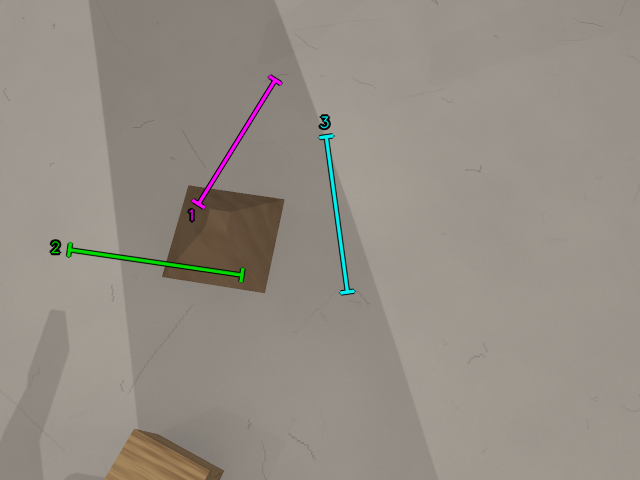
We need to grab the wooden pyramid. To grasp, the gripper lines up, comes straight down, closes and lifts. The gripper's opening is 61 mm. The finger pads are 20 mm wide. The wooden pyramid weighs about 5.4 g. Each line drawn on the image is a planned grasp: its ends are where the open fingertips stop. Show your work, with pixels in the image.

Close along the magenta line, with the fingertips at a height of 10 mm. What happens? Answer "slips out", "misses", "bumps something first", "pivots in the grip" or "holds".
Open fingertips: (198, 203) and (275, 80)
Way in: a finger hits the wooden pyramid at (210, 209).
Answer: bumps something first
